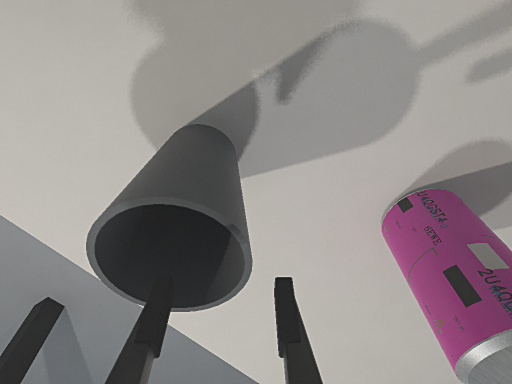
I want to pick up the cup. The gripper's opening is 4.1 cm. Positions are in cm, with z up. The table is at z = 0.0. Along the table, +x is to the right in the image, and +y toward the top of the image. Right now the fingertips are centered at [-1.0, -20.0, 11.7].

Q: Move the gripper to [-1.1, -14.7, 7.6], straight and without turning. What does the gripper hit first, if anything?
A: The cup

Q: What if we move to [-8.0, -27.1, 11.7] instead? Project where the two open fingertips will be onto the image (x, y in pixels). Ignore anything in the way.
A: [62, 373] and [139, 372]

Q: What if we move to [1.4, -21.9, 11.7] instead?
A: [233, 312] and [325, 312]
